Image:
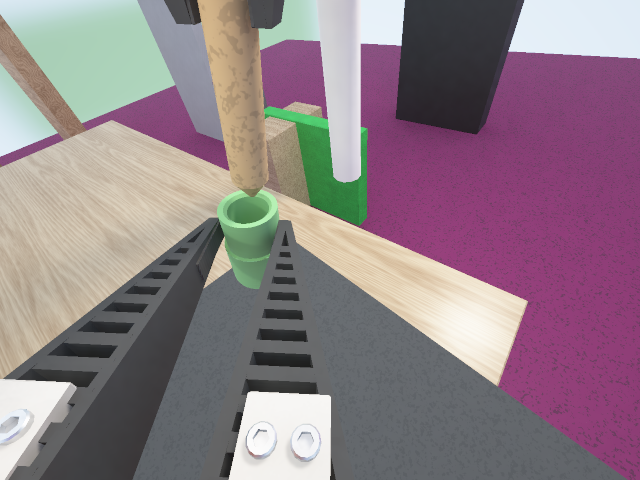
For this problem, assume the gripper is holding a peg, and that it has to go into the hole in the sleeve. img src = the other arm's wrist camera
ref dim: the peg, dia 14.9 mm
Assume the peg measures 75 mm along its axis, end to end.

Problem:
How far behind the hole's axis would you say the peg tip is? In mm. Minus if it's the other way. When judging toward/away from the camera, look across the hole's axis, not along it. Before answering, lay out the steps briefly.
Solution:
Leading end at (252, 194), hole at (247, 207)
Gap along the axis ≈ 1.3 mm
Pushed straight in, it lands at (252, 197)
Its miss has a component of 8.8 px away from the viewer
Scale that way ≈ 1.48 px/mm
Offset = 8.8 / 1.48 = 5.9 mm
Answer: 5.9
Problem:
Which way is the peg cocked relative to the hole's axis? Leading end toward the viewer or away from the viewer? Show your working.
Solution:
If it were straight, the peg would be seen about 53° from end-on
It's seen about 51° from end-on
Its rear end leans 53 - 51 = 2° toward the viewer, so its leading end points away from the viewer
Answer: away
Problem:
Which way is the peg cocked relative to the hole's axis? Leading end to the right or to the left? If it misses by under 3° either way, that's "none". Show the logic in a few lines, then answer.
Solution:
Leading end at (252, 194)
50 mm back along its center line: (235, 63)
If it were straight, that would be at (224, 62)
The difference has a component of 10.6 px to the right
At about 3.43 px/mm, that's 10.6 / 3.43 = 3.1 mm
Its rear end leans asin(3.1 / 50) = 4° that way, so its leading end points to the left
Answer: left
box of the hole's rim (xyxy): [226, 194, 268, 221]
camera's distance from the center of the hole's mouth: 12.2 cm
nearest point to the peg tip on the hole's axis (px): (247, 204)
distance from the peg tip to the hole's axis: 6.7 mm
